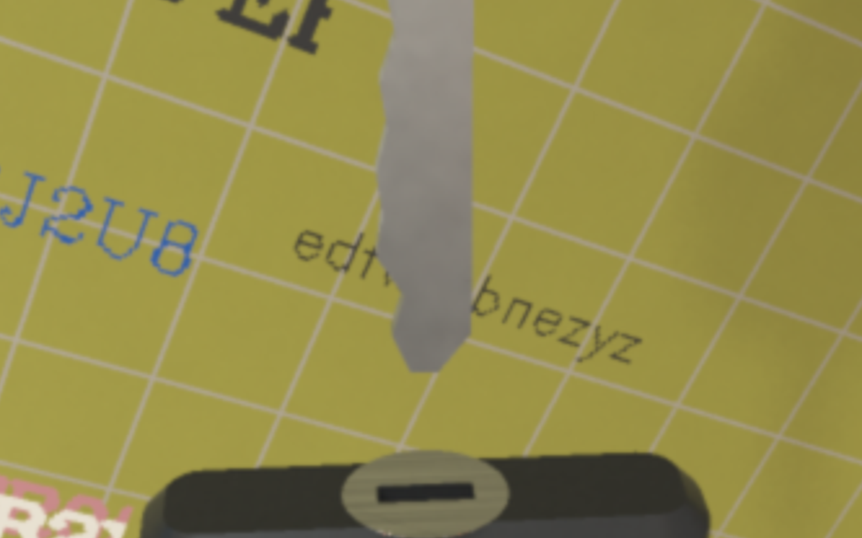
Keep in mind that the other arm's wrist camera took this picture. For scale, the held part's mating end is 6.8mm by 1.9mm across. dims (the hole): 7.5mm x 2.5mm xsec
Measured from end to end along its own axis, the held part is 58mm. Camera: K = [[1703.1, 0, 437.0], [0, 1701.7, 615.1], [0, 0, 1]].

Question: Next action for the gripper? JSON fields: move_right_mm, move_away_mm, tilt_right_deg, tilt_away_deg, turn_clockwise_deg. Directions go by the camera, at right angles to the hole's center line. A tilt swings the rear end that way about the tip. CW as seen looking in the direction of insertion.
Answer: {"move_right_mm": 0.0, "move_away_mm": 0.0, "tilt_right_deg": 0, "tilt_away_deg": 0, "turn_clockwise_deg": 0}
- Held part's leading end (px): (423, 366)
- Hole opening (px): (425, 492)
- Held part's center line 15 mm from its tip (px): (421, 168)
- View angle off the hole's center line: 58°
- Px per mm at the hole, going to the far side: 6.9
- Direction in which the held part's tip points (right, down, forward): [0.01, 0.81, 0.59]
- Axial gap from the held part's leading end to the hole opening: 10.9 mm
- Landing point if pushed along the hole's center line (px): (425, 492)
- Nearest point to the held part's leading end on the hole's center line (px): (423, 366)
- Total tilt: 0°
